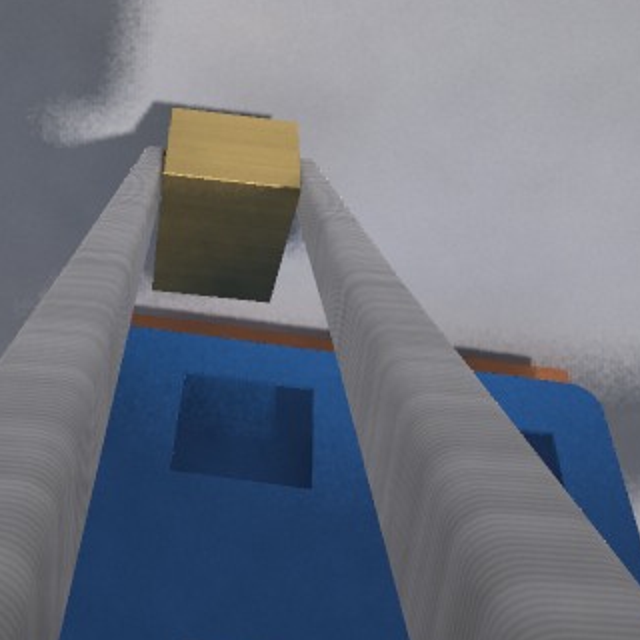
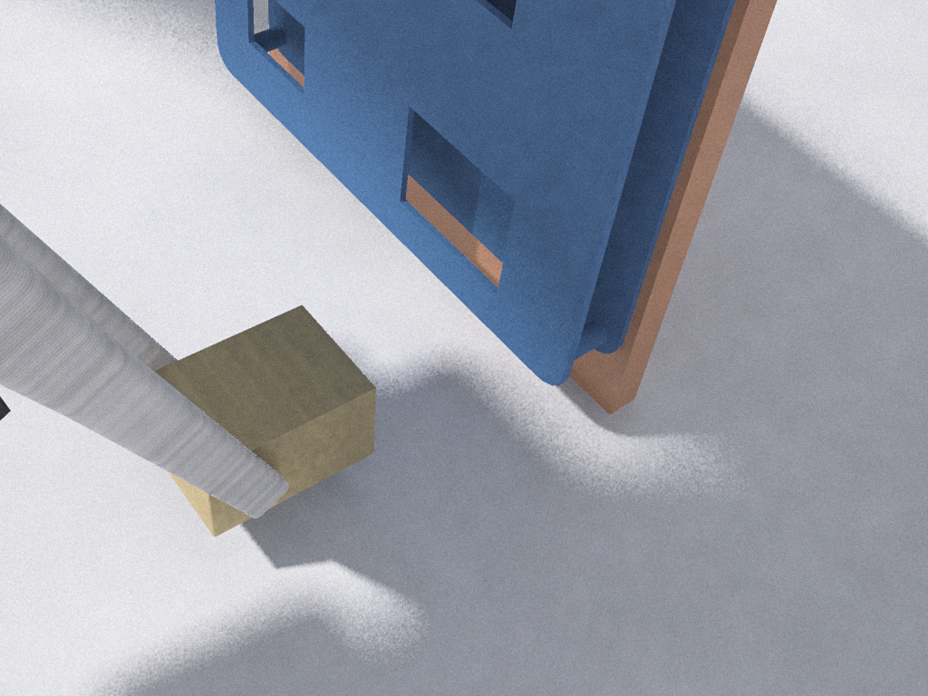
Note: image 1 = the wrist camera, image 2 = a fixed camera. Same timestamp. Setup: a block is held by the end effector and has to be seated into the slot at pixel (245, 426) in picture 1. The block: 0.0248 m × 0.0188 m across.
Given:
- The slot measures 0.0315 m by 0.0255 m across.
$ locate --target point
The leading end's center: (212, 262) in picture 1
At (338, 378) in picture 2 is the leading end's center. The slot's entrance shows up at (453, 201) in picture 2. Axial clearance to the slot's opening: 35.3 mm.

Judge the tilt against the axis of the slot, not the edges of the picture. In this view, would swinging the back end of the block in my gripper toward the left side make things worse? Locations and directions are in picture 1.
No

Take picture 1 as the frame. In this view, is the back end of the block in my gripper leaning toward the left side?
No

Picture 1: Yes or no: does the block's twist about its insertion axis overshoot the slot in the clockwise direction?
No

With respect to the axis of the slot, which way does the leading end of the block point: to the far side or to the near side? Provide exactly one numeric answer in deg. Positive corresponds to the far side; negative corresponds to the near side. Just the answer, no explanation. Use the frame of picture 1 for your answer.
0

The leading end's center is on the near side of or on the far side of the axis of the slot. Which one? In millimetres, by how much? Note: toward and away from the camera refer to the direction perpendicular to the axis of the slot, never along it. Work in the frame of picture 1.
far side, 17.6 mm

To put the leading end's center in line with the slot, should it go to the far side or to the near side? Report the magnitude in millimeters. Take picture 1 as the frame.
near side, 17.6 mm
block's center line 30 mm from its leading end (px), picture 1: (231, 161)
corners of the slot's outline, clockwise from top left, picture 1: (185, 370), (313, 387), (312, 489), (169, 470)
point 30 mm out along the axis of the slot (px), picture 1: (259, 353)
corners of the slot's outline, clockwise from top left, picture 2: (409, 105), (514, 201), (496, 295), (399, 201)
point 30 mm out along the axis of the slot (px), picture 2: (327, 263)
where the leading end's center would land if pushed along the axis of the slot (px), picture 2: (481, 300)
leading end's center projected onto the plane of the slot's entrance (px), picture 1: (203, 354)
